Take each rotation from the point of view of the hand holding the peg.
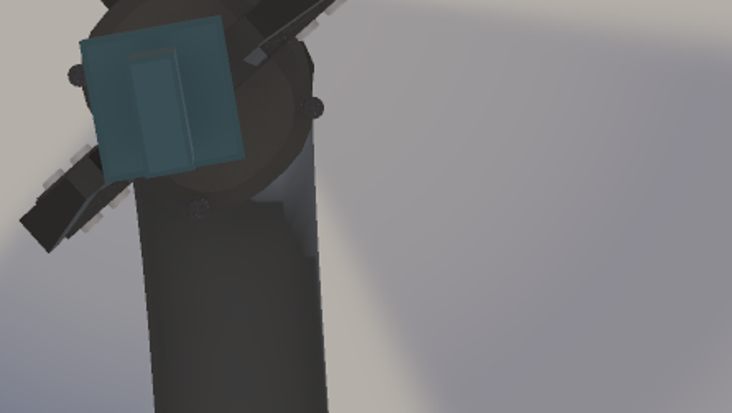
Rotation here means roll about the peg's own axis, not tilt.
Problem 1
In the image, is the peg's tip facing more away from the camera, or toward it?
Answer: Toward
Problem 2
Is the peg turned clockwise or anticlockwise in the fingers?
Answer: Anticlockwise
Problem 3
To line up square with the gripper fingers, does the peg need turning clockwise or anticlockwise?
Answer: Clockwise
